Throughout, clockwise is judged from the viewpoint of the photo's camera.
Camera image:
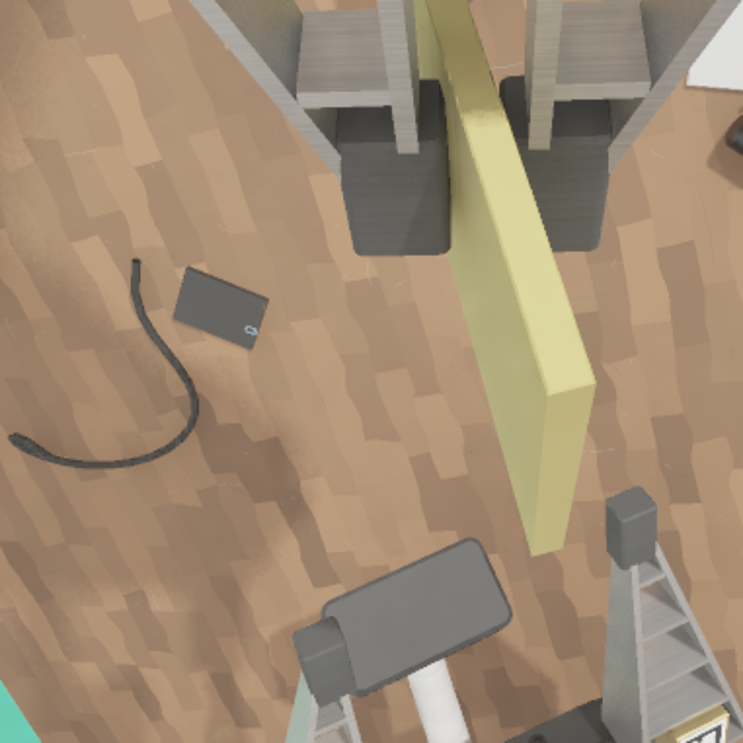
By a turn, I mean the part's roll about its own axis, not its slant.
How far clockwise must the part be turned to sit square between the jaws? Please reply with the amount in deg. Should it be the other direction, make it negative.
13
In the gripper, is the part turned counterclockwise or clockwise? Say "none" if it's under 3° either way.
counterclockwise
